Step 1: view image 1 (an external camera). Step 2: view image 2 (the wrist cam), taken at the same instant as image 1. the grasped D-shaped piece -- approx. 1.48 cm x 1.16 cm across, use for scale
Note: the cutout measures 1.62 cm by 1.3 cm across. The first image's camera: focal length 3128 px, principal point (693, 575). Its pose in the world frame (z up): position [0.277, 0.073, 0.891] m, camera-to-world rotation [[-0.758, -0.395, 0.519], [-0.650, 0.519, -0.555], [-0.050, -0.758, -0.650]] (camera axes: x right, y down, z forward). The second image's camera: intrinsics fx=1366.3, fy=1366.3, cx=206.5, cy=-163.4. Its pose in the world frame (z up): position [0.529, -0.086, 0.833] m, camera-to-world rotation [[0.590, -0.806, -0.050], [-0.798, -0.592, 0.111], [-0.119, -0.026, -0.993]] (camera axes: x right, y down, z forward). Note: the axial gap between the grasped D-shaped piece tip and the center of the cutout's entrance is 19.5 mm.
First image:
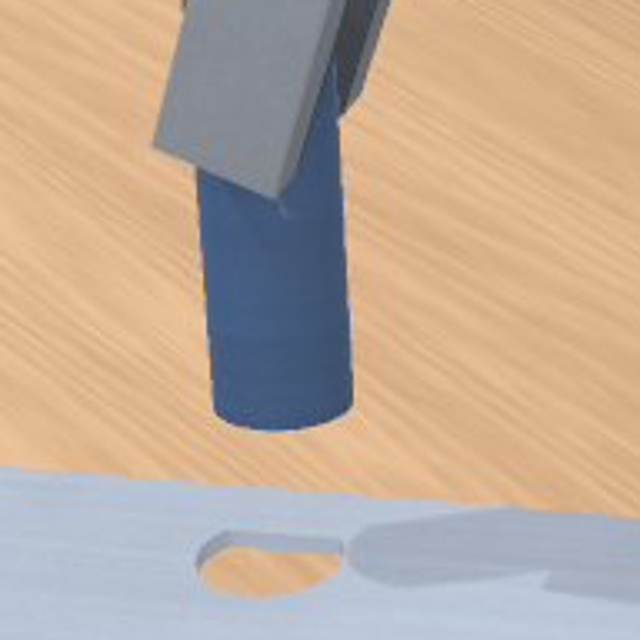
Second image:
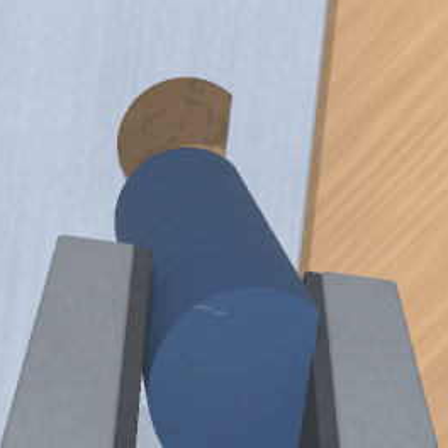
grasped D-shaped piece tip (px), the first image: (283, 402)
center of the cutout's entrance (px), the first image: (270, 556)
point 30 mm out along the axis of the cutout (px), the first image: (244, 310)
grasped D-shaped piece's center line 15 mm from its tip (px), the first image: (274, 269)
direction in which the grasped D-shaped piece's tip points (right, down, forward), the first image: [0.00, 0.89, 0.45]
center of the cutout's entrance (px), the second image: (185, 145)
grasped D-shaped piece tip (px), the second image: (185, 218)
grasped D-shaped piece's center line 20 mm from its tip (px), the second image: (209, 281)
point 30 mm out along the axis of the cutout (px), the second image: (193, 213)
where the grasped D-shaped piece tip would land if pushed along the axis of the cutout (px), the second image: (181, 173)
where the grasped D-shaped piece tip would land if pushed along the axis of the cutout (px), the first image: (299, 559)
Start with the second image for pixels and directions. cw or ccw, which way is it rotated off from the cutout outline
cw
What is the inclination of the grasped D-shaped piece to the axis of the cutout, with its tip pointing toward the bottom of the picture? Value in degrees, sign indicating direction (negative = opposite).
-1
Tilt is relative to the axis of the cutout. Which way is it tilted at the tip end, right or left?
left
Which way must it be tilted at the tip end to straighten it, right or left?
right
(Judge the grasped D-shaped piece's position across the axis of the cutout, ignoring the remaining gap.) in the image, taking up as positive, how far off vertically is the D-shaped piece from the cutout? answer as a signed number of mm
-3.3 mm
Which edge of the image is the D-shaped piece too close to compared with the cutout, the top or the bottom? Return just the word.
bottom
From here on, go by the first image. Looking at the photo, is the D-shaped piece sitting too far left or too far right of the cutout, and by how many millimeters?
Too far right, 3.1 mm
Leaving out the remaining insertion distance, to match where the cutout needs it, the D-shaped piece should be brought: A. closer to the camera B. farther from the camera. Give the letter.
B
